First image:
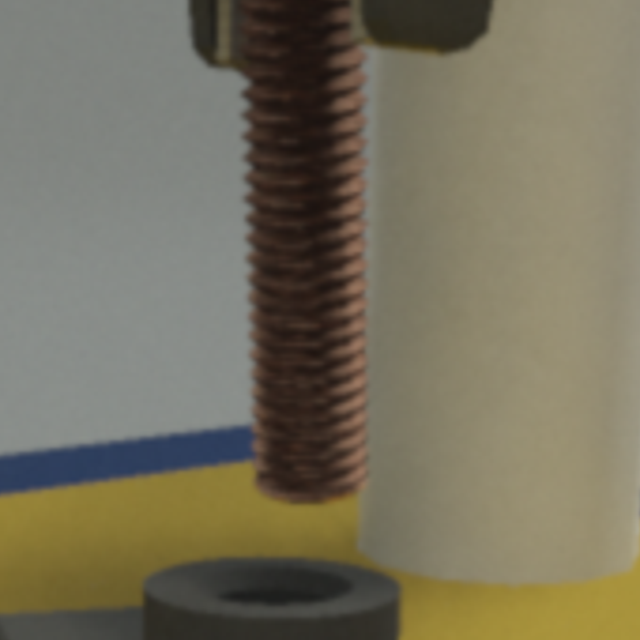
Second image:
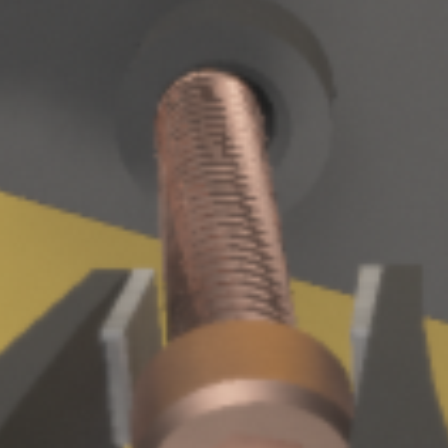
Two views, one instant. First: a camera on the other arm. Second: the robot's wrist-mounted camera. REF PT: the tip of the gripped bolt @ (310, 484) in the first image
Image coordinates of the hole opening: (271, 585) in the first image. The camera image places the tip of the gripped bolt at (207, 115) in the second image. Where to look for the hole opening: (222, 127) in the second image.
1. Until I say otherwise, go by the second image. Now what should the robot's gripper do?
Swing the gripped bolt's rear end 10.1° left and 6.0° towards the camera, pivoting on its tip. Move the gripped bolt 2 mm right and 5 mm away from the camera. Then push it straight in.
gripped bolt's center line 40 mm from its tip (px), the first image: (303, 77)
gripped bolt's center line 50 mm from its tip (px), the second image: (240, 393)
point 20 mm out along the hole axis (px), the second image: (206, 190)
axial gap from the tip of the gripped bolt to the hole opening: 10 mm
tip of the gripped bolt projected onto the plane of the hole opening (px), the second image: (215, 88)
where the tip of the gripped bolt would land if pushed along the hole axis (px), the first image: (307, 578)
